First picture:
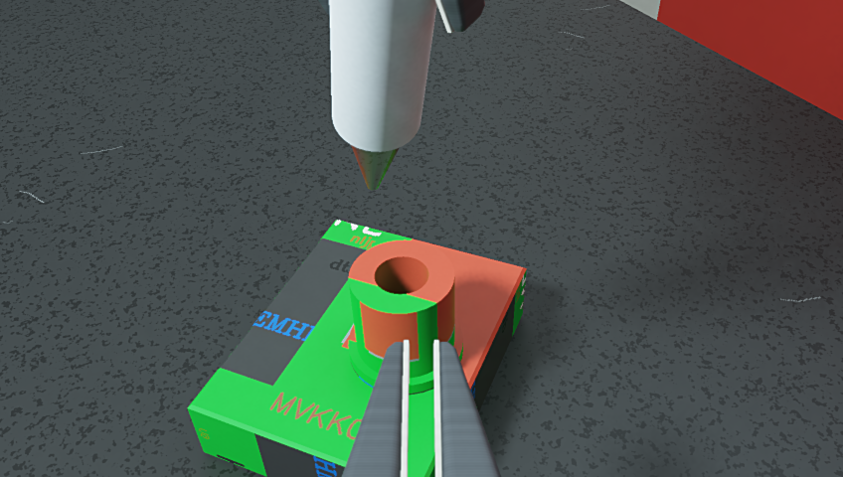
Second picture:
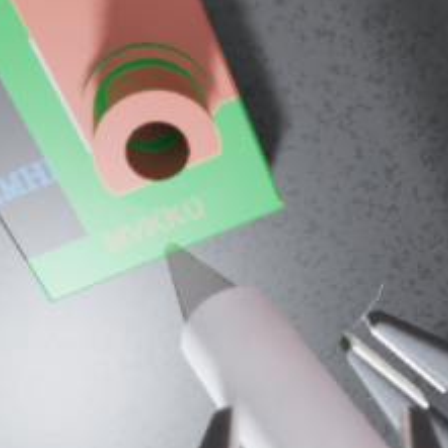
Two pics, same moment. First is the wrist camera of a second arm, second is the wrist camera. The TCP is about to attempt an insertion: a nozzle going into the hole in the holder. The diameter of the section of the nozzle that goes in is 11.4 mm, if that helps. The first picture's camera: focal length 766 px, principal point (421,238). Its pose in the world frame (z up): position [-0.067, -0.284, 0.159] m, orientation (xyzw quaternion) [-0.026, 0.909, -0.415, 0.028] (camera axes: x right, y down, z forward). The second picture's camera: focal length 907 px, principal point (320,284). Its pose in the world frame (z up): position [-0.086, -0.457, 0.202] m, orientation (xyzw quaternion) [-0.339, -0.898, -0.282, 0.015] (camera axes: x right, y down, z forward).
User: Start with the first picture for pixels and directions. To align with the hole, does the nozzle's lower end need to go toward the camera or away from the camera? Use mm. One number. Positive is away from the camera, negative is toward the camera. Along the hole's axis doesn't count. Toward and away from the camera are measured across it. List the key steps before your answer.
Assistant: The first picture: tip at (372,185), hole at (401,275)
The second picture: tip at (170,248), hole at (157,151)
Let g be the gap along the axis, d the offset away from the first picture's camera, and s the offset to the right in the first picture
s ≈ -4.4 mm
In the first picture it looks 17.4 mm out along the axis: 0.72 g + 0.69 d + 0.01 s = 17.4
In the second picture it looks 15.6 mm out along the axis: 0.37 g - 0.69 d - 0.62 s = 15.6
Solving: g = 27.8 mm, d = -3.7 mm
So: 3.7
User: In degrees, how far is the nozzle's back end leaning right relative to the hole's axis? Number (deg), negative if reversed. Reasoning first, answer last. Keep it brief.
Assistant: Tip at (372,185)
30 mm back along its center line: (378,79)
If it were straight, that would be at (360,39)
The difference has a component of 16.2 px right
At about 6.23 px/mm, that's 16.2 / 6.23 = 2.6 mm
Its back end leans asin(2.6 / 30) = 5° that way, so its tip points left
So: 5
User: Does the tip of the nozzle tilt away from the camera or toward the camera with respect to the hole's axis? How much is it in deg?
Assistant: away, 20 degrees
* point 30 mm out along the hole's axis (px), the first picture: (394,162)
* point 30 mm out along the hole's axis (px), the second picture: (170,222)
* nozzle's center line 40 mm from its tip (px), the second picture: (290,413)
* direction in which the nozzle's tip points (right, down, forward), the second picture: [-0.50, -0.58, 0.64]
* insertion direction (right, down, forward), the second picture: [-0.22, -0.50, 0.84]
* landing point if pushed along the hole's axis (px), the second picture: (158,180)
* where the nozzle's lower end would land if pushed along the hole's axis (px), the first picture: (381,288)
